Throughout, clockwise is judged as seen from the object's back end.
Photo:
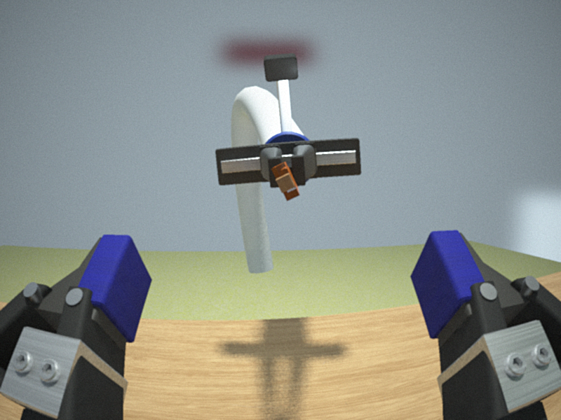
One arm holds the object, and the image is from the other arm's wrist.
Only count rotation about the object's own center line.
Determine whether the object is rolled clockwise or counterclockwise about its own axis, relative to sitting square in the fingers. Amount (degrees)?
21° clockwise
